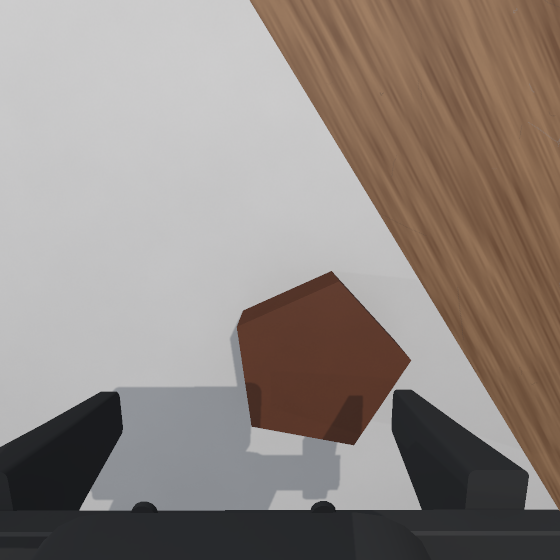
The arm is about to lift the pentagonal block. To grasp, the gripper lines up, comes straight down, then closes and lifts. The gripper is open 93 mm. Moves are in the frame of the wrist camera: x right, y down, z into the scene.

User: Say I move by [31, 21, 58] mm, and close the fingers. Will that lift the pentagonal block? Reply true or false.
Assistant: true

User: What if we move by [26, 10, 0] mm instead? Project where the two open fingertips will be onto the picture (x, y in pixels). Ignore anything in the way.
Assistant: [196, 441] and [467, 439]

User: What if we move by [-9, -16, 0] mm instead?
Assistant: [96, 364] and [366, 363]

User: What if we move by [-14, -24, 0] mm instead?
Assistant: [81, 342] and [351, 340]

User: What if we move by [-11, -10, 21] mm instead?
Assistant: [116, 367] and [347, 366]

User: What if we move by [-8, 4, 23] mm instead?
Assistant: [126, 402] and [355, 401]
